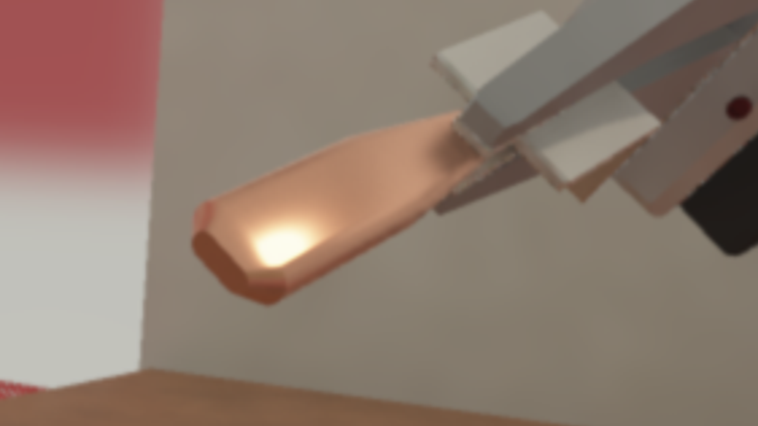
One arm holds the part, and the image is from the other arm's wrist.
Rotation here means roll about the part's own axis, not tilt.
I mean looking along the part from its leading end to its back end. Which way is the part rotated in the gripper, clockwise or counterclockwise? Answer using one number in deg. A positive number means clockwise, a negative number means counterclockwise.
+1
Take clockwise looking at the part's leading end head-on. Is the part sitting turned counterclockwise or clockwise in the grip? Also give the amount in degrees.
Clockwise, 1°
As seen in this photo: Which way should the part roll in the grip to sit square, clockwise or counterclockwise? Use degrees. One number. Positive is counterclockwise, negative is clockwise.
+1
